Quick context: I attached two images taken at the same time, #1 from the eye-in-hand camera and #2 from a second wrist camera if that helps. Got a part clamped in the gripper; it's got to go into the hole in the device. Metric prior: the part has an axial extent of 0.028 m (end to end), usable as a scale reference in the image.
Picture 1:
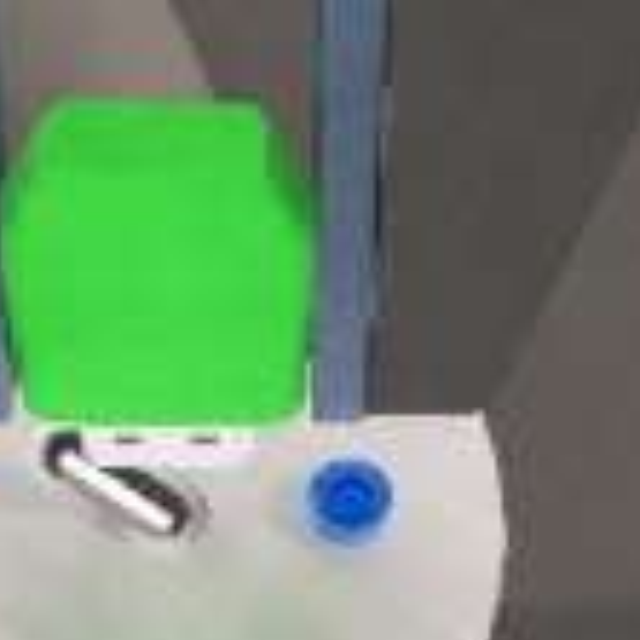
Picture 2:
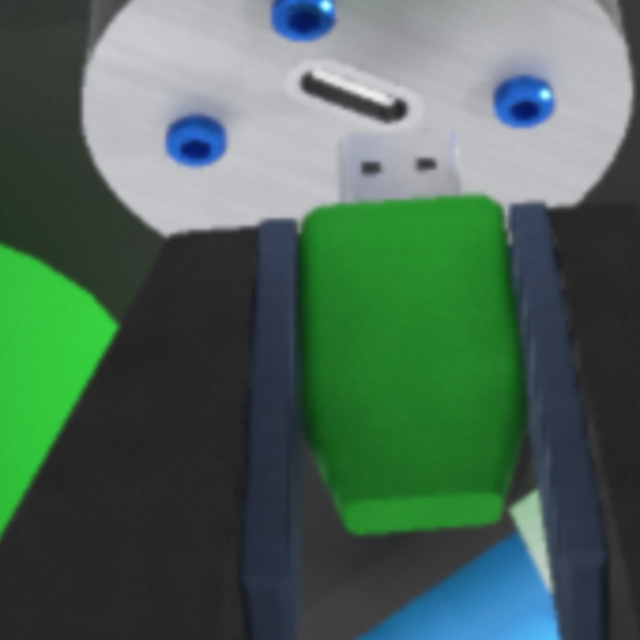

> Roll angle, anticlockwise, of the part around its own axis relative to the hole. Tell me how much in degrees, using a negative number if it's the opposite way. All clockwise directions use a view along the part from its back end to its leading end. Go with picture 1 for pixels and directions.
+35
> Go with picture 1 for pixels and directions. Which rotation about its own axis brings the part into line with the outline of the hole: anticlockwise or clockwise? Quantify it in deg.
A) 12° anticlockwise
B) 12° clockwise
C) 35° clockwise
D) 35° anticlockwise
C
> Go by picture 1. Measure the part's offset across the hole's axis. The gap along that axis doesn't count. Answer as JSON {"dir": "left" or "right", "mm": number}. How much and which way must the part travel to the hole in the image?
{"dir": "left", "mm": 2.8}
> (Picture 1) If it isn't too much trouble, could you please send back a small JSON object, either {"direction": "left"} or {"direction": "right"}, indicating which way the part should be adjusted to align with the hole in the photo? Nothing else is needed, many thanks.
{"direction": "left"}
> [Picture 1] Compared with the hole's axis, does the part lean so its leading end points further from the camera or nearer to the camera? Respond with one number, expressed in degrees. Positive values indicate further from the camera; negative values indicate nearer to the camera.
-1
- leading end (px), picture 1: [167, 446]
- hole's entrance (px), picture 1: [115, 484]
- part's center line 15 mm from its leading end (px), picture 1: [160, 295]
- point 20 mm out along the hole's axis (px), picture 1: [93, 296]
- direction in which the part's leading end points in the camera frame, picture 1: [-0.01, 0.35, 0.94]
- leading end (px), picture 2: [396, 140]
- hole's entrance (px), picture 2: [354, 96]
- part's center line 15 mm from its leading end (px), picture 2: [409, 325]
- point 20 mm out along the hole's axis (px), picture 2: [363, 342]
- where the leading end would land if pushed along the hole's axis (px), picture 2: [393, 93]
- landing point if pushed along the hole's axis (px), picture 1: [169, 482]
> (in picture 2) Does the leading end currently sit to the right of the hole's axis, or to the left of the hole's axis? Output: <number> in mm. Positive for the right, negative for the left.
+2.8
